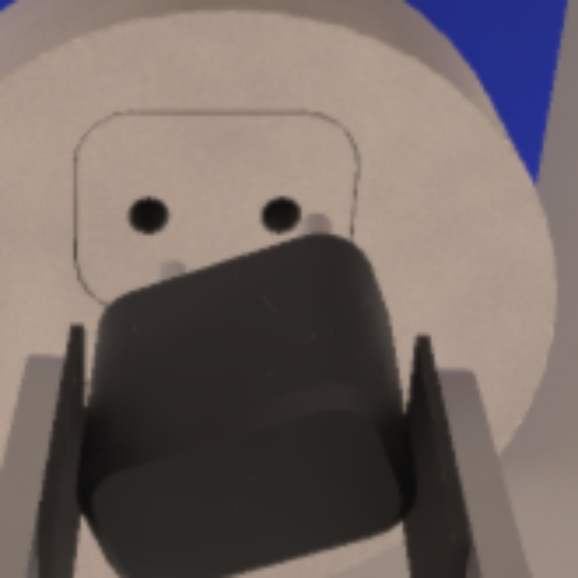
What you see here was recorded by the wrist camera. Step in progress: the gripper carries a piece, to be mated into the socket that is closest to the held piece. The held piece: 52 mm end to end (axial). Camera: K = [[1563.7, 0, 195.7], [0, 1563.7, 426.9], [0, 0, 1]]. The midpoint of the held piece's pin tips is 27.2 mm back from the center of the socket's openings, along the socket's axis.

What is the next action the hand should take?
Swing the piece's tail end 4° right, pivoting on its tip. Roll it 22° clockwise, as seen from its tail end. Move the piece 3.0 mm left and 9.0 mm away from the camera. Then guide it straight in.
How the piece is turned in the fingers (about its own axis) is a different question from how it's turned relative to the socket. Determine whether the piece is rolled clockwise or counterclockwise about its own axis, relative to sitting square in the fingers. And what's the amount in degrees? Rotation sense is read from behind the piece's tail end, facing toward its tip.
Counterclockwise, 22°
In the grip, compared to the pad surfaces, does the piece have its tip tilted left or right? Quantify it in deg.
0°
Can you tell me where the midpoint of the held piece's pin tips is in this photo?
(243, 250)
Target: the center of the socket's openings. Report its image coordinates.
(215, 215)
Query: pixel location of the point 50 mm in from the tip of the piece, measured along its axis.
(246, 489)
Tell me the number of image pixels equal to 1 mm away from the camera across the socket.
6.2
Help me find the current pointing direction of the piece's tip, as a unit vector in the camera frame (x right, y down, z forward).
[0.02, -0.57, 0.82]
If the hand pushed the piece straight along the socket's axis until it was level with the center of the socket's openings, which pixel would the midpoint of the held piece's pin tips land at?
(226, 155)
